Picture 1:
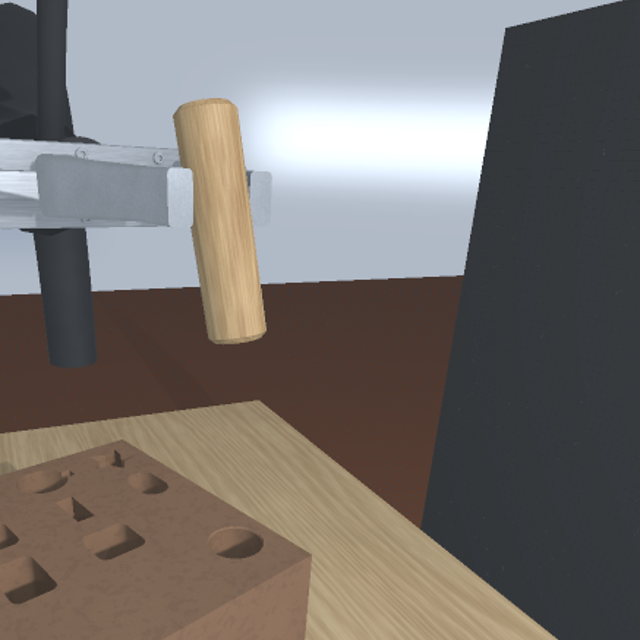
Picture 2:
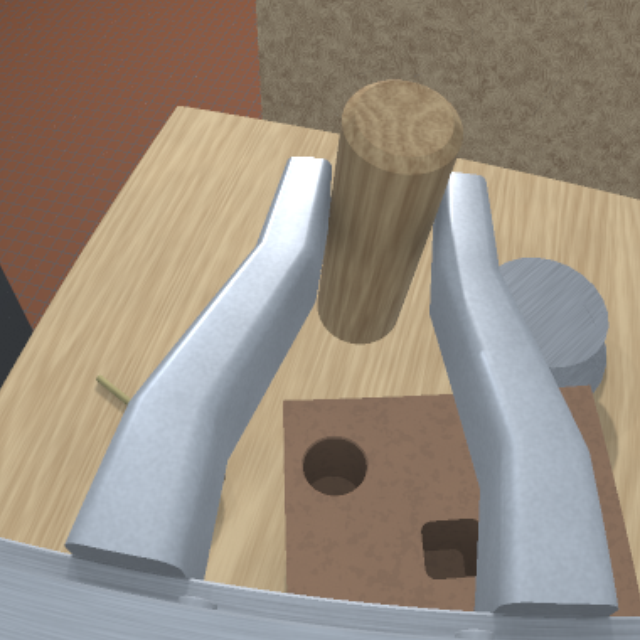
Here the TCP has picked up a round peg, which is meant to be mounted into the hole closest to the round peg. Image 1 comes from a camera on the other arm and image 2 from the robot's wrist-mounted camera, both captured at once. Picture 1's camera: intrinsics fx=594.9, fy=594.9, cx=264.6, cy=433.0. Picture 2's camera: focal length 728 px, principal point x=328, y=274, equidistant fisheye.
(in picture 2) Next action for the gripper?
Tilt the round peg's upper end 4° left and 11° away from the camera, pivoting on its bottom. Move the round peg 3.4 mm left and 3.7 mm towards the camera. Then push it straight in.
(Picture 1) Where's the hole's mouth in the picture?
x=235, y=541
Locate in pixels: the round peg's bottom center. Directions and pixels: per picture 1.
x=238, y=339
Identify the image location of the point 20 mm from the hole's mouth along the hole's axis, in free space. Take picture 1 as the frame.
x=236, y=500
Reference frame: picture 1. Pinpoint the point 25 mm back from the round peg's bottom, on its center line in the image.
x=227, y=266
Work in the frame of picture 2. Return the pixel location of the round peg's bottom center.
x=357, y=309
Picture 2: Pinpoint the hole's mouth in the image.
x=335, y=465
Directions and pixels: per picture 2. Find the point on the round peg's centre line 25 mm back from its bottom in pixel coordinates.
x=369, y=261
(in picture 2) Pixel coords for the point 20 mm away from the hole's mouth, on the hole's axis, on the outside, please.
x=336, y=441
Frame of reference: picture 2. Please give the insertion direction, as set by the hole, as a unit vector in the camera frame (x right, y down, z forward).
[-0.02, 0.63, 0.78]
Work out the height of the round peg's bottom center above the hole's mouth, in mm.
87.9
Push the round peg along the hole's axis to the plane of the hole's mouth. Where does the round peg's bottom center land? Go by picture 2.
x=345, y=456
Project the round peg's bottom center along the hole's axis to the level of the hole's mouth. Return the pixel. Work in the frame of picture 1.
x=233, y=548
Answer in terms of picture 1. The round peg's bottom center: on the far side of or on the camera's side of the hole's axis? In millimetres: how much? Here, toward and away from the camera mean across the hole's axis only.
5.0 mm to the camera's side
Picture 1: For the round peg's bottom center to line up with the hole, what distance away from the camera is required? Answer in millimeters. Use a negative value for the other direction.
5.0
